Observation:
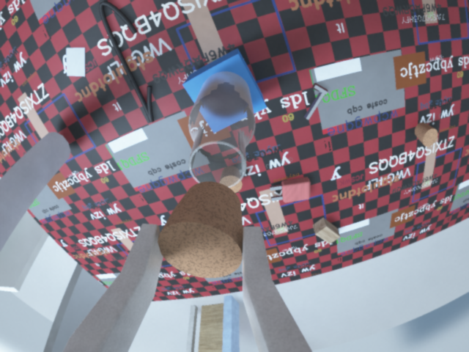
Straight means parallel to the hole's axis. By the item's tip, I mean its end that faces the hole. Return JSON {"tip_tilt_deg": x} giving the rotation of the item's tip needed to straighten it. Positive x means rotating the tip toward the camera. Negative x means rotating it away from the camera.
{"tip_tilt_deg": 2}
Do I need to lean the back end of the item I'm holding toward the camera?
No.
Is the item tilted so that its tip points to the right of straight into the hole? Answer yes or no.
yes
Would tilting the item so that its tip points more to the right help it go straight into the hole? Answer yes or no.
no
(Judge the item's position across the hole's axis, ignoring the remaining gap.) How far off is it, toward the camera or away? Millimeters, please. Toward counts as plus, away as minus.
+3 mm
